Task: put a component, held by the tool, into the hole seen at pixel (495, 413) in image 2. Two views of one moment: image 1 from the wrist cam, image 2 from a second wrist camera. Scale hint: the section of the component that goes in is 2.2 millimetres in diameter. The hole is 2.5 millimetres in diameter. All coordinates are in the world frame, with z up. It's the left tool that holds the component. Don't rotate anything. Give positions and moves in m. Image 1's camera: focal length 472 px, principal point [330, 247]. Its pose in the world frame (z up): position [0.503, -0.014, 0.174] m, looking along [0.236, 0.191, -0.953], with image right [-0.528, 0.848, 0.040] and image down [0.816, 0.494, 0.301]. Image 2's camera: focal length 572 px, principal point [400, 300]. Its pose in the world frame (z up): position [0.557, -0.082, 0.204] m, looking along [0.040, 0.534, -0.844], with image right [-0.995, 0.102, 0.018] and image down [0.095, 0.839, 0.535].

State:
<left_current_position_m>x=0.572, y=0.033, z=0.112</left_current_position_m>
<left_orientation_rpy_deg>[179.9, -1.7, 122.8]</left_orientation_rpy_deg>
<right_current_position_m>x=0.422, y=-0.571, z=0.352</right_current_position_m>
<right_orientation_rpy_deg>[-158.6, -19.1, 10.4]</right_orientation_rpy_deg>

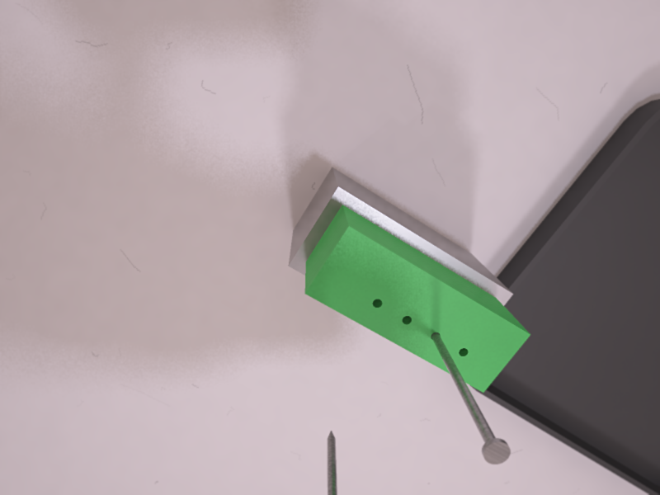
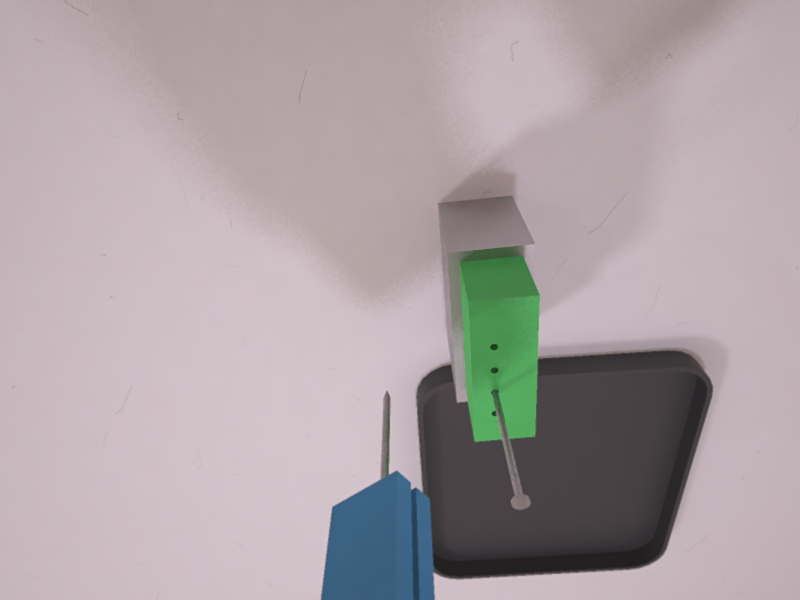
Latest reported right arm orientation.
[-158.6, -19.1, 10.4]
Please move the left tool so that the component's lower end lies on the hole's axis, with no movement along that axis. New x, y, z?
x=0.538, y=0.054, z=0.112
